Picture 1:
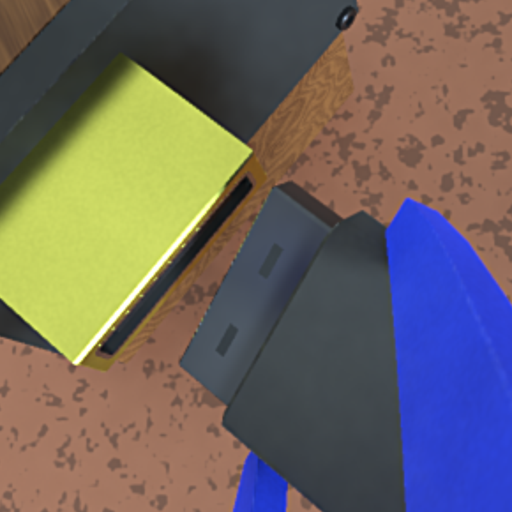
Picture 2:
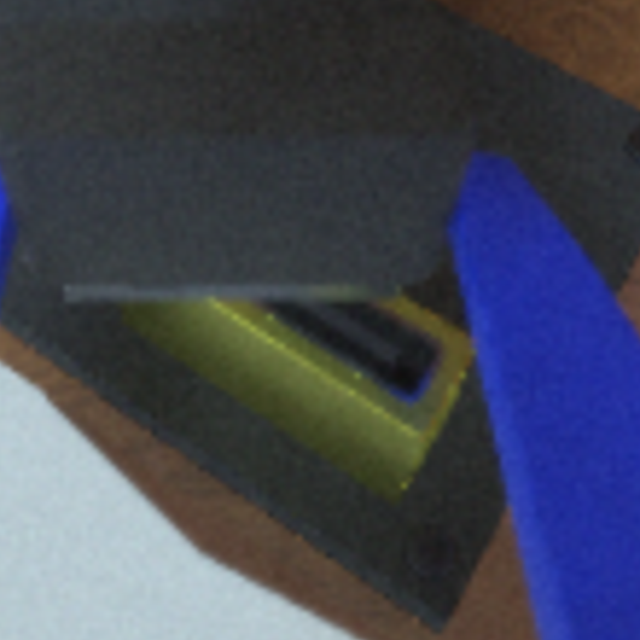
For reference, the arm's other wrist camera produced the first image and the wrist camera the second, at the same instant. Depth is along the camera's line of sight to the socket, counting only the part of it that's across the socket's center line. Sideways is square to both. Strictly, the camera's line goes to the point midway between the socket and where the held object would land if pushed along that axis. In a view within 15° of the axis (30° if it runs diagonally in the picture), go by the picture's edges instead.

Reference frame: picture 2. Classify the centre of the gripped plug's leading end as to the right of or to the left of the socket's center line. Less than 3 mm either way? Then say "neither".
left

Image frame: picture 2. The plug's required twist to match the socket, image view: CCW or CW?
CW

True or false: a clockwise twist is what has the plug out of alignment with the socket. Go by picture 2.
False

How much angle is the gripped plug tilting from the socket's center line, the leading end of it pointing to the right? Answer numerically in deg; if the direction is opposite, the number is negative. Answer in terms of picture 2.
0

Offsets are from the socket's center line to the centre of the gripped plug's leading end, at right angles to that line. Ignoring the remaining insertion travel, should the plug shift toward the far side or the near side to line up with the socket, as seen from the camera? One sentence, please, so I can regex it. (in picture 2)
It should shift toward the far side.

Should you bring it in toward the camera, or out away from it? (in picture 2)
Out away from it
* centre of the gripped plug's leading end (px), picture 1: x=232, y=275
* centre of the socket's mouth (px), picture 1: x=179, y=264
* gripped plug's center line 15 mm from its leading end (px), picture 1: x=309, y=336
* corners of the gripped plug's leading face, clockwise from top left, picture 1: x=272, y=185, x=292, y=178, x=198, y=353, x=176, y=365
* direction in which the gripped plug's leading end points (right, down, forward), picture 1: [-0.78, -0.57, 0.27]
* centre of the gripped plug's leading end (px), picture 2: x=233, y=274
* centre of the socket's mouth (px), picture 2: x=288, y=286
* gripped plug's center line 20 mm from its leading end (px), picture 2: x=232, y=194
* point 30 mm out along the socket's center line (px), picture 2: x=299, y=170
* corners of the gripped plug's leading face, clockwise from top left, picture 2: x=70, y=248, x=396, y=247, x=400, y=301, x=66, y=301
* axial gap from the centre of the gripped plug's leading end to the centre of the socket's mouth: 9.7 mm
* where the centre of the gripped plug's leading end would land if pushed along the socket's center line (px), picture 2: x=233, y=306
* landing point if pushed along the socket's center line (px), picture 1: x=185, y=237
